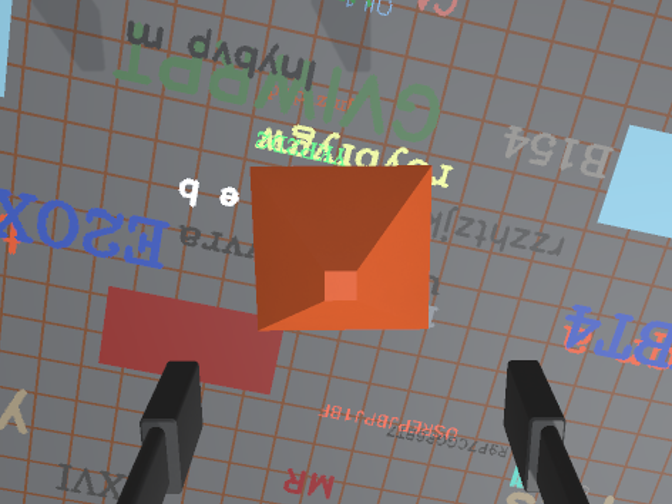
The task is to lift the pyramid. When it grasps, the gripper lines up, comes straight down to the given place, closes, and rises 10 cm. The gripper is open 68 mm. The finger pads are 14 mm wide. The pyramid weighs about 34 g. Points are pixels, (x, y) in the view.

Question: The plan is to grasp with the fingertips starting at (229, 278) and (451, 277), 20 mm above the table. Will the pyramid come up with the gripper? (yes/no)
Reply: no
